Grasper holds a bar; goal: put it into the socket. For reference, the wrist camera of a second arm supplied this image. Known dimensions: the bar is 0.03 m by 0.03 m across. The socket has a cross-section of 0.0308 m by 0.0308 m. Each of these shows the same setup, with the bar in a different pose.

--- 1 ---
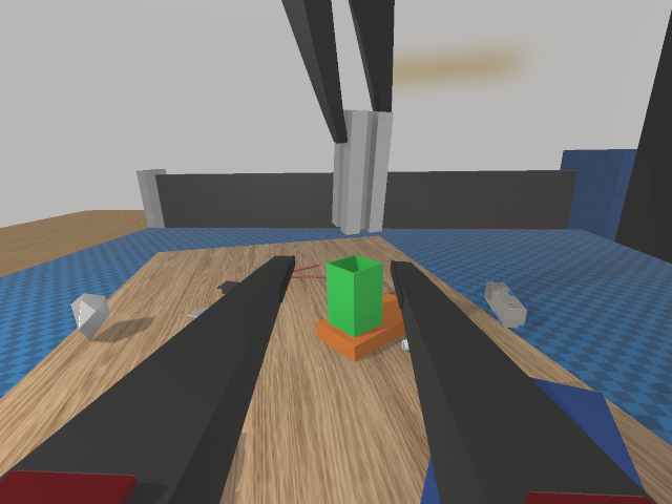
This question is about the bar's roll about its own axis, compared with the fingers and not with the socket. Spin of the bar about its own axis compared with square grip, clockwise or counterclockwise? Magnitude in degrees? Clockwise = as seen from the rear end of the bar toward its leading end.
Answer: clockwise, 19°
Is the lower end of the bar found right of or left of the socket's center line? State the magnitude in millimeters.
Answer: right, 1 mm
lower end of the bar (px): (356, 226)
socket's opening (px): (354, 263)

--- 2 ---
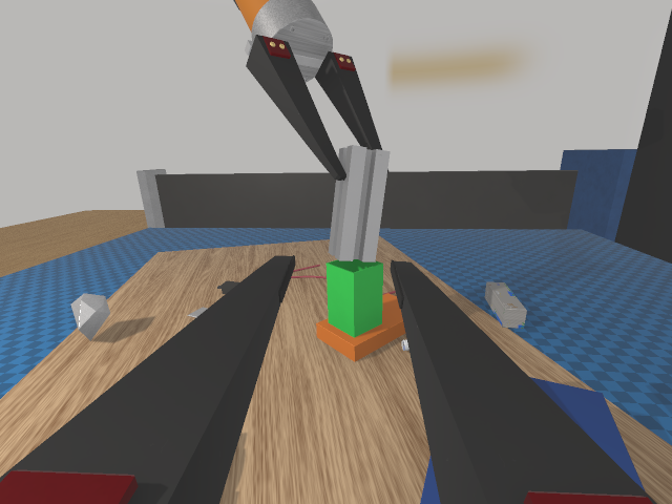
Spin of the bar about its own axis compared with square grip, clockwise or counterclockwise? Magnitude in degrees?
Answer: clockwise, 23°
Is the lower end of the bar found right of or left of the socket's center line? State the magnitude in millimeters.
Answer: left, 3 mm
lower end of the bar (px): (350, 257)
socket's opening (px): (354, 263)

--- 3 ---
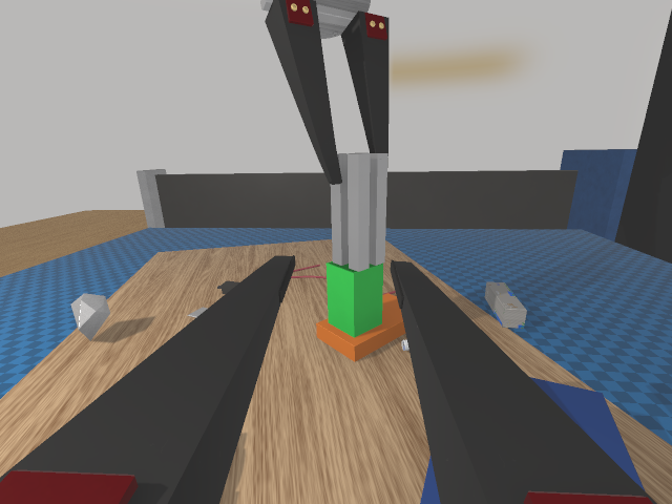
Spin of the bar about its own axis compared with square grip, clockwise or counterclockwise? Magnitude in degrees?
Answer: counterclockwise, 11°
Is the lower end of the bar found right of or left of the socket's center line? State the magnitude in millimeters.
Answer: right, 3 mm
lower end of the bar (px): (358, 262)
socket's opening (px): (354, 263)

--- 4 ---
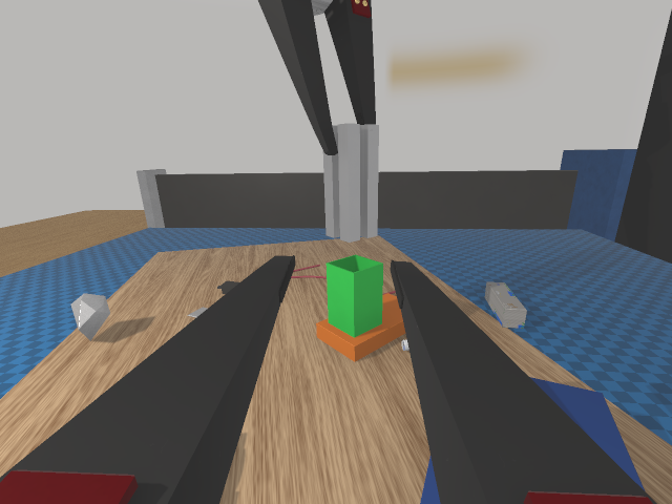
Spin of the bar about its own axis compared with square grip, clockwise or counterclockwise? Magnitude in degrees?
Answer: 0°
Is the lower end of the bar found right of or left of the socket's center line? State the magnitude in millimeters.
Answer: left, 2 mm
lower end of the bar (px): (351, 235)
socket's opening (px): (354, 263)

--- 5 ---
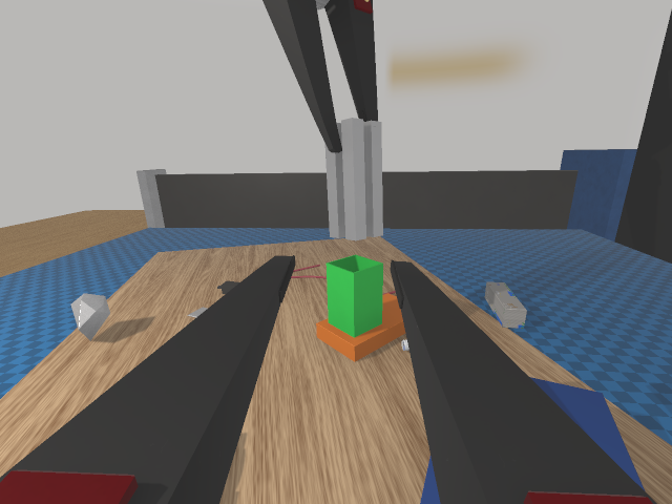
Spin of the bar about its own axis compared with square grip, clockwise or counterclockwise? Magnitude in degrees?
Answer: counterclockwise, 1°
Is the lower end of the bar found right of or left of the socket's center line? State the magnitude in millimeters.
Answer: right, 1 mm
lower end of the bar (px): (356, 236)
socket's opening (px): (354, 263)

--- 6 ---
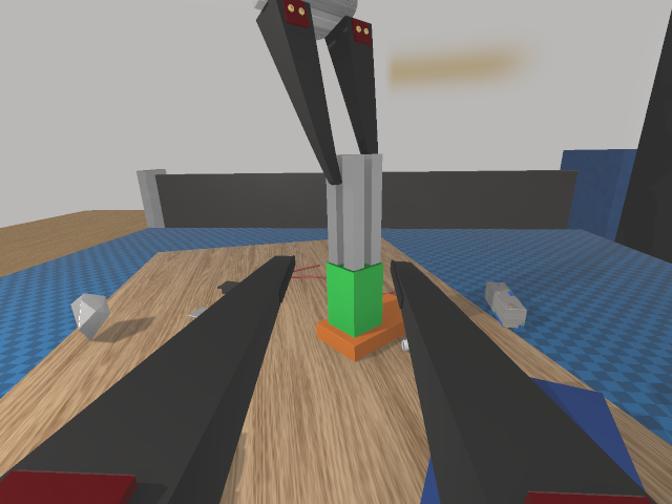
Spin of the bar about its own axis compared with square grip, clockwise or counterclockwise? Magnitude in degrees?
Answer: 0°
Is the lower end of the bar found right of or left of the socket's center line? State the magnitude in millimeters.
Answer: 0 mm
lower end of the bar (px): (354, 262)
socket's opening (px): (354, 263)

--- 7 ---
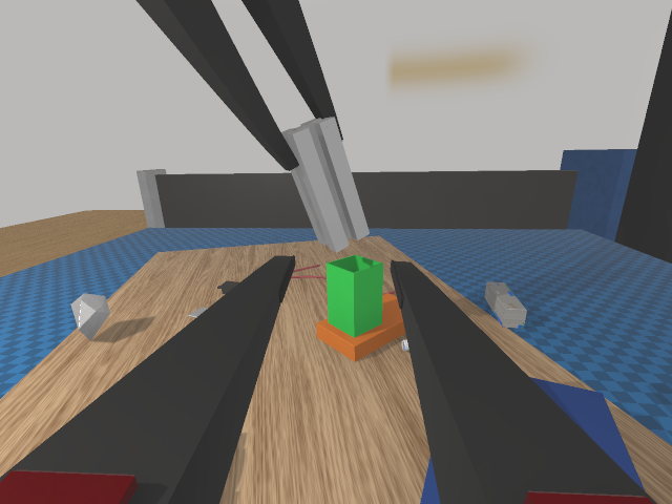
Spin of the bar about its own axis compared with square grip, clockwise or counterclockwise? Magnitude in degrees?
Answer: clockwise, 12°
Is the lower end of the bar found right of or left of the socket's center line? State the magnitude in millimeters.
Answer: left, 9 mm
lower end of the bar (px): (343, 237)
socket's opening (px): (354, 263)

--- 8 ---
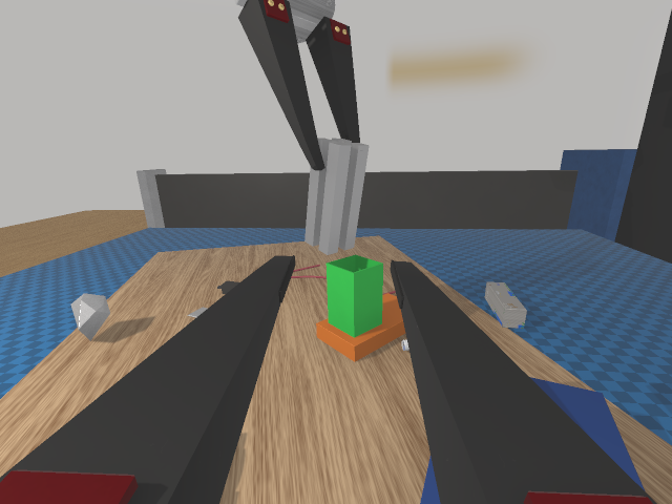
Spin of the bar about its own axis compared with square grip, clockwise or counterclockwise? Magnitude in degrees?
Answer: counterclockwise, 1°
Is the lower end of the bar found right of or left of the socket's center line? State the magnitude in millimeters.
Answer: left, 21 mm
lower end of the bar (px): (329, 244)
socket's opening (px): (354, 263)
